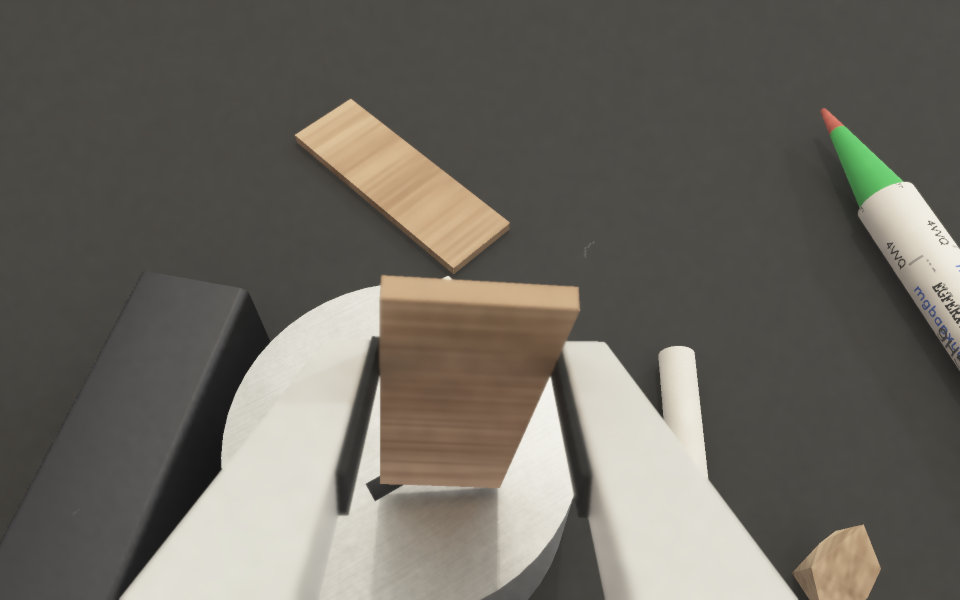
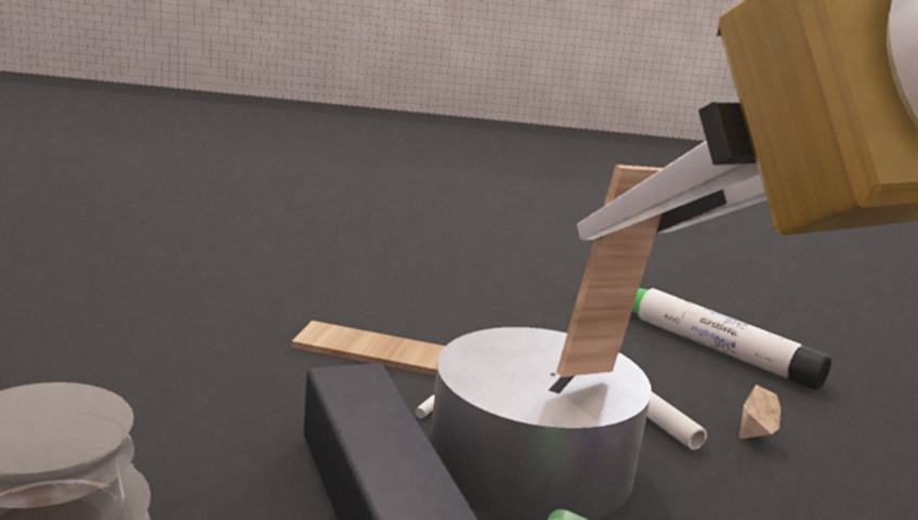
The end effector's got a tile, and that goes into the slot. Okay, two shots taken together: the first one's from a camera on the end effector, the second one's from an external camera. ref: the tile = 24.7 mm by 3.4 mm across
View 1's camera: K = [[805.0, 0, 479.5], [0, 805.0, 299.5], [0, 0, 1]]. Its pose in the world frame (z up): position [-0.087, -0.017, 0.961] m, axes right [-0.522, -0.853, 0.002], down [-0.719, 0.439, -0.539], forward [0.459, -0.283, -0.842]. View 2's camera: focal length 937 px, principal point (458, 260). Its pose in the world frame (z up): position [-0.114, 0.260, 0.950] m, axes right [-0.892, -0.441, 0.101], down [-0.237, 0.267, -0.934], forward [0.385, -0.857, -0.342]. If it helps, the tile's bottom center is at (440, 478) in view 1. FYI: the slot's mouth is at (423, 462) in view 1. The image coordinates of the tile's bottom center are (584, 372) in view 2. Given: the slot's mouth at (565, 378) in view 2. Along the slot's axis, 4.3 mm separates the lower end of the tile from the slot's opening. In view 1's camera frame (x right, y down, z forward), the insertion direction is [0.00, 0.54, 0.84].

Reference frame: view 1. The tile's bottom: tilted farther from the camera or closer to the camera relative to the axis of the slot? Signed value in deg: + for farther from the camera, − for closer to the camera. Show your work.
Bottom at (440, 478)
50 mm back along its center line: (461, 382)
If it were straight, that would be at (427, 364)
The difference has a component of 21.5 px closer to the camera
At about 5.77 px/mm, that's 21.5 / 5.77 = 3.7 mm
Its top leans asin(3.7 / 50) = 4° that way, so its bottom points farther from the camera
Answer: 4
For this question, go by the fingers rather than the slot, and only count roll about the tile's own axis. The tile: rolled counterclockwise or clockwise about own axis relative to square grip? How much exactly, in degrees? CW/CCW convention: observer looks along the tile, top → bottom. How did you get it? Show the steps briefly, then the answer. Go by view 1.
Across its bottom, its midline runs from (380, 476) to (499, 480)
Square in the fingers, that would run from (380, 476) to (499, 480)
So it's rolled about 0°
Answer: 0 deg
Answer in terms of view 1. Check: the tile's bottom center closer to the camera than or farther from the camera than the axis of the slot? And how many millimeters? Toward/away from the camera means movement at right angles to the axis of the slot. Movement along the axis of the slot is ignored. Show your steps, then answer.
View 1: bottom at (440, 478), slot at (423, 462)
View 2: bottom at (584, 372), slot at (565, 378)
Let g be the gap along the axis, d the offset away from view 1's camera, and s the offset to the right in view 1
s ≈ 3.1 mm
In view 1 it looks -3.8 mm out along the axis: 0.37 g + 0.93 d - 0.02 s = -3.8
In view 2 it looks 3.3 mm out along the axis: 0.9 g + 0.28 d + 0.35 s = 3.3
Solving: g = 4.2 mm, d = -5.7 mm
Answer: 5.7 mm closer
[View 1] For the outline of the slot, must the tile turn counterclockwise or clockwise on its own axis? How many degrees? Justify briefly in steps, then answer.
Across its bottom, its midline runs from (380, 476) to (499, 480)
Matched to the slot, that would run from (387, 507) to (490, 450)
So it's rolled about 32° clockwise
Answer: 32 deg counterclockwise
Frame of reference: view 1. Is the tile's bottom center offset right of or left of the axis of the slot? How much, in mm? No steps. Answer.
3.1 mm right
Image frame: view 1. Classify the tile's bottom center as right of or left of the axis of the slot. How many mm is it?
3.1 mm right
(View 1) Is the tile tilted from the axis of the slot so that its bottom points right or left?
Left
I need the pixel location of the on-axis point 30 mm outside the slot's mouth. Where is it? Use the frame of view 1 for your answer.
(414, 401)
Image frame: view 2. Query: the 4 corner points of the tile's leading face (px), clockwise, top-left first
(555, 372), (606, 367), (612, 372), (561, 377)
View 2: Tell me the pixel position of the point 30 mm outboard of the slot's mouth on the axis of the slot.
(577, 303)
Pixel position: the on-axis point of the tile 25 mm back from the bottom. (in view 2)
(603, 310)
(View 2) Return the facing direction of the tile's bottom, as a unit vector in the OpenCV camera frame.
[-0.22, 0.92, 0.33]
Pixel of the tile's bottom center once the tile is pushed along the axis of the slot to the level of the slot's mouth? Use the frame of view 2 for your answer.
(583, 383)
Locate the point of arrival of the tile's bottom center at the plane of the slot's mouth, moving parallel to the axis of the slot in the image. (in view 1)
(441, 485)
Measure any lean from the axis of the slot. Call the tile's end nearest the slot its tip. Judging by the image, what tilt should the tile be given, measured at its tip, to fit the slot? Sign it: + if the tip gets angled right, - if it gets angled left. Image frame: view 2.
7°
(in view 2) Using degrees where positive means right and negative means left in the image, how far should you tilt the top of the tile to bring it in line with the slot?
-7°
